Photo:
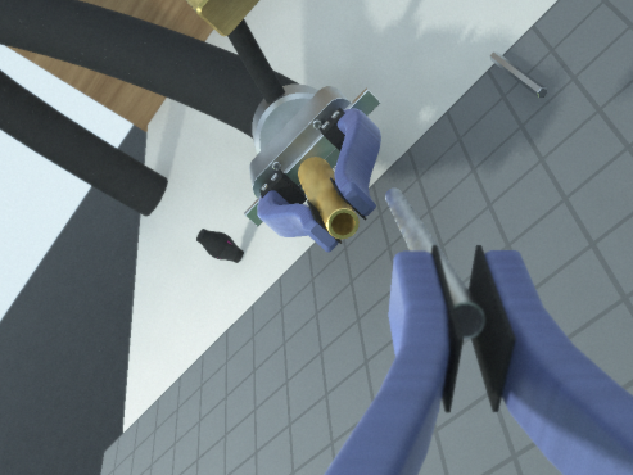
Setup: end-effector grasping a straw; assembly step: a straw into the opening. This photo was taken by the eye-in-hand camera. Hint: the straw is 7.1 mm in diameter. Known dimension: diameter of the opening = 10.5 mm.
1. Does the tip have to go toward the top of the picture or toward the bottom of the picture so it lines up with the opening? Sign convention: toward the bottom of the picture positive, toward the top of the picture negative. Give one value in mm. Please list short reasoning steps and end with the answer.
Tip at x=393, y=196, opening at x=343, y=224
Gap along the axis ≈ 21.3 mm
Pushed straight in, it lands at x=381, y=182
Its miss has a component of 40.5 px toward the top of the picture
Scale that way ≈ 2.21 px/mm
Offset = 40.5 / 2.21 = 18.3 mm
=> 18.3
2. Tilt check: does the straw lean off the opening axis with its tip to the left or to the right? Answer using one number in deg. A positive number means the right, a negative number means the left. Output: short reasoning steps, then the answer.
Tip at x=393, y=196
50 mm back along its center line: x=405, y=216
If it were straight, that would be at x=429, y=237
The difference has a component of 24.9 px to the left
At about 2.89 px/mm, that's 24.9 / 2.89 = 8.6 mm
Its back end leans asin(8.6 / 50) = 10° that way, so its tip points to the right
=> 10
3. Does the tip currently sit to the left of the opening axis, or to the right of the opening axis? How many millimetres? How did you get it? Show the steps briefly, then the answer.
Tip at x=393, y=196, opening at x=343, y=224
Gap along the axis ≈ 21.3 mm
Pushed straight in, it lands at x=381, y=182
Its miss has a component of 36.7 px to the right
Scale that way ≈ 2.26 px/mm
Offset = 36.7 / 2.26 = 16.2 mm
=> Right, 16.2 mm
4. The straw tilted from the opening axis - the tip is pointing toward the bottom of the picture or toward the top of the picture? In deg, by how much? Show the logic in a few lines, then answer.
Tip at x=393, y=196
50 mm back along its center line: x=405, y=216
If it were straight, that would be at x=429, y=237
The difference has a component of 20.9 px toward the top of the picture
At about 2.8 px/mm, that's 20.9 / 2.8 = 7.5 mm
Its back end leans asin(7.5 / 50) = 9° that way, so its tip points toward the bottom of the picture
=> Down, 9°
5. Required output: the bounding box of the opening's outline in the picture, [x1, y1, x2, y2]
[331, 212, 354, 235]
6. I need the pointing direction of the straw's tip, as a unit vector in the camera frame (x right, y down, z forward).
[0.09, -0.24, 0.97]
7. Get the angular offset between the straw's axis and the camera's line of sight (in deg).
9°
